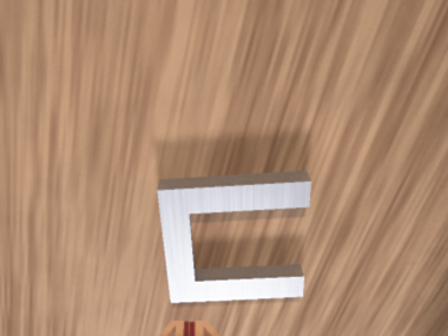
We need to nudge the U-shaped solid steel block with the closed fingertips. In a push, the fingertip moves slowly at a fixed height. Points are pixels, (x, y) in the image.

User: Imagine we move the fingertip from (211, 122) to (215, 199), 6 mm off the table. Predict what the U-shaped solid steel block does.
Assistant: It slides along with almost no turn.
